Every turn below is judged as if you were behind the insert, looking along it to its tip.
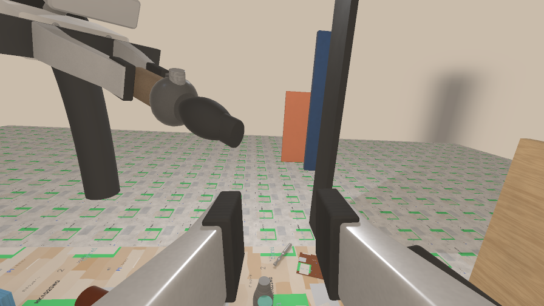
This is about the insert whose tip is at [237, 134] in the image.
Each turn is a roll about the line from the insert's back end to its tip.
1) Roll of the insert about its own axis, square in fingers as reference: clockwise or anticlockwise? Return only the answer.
Clockwise
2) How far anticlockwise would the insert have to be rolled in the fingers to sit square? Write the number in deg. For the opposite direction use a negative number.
+11
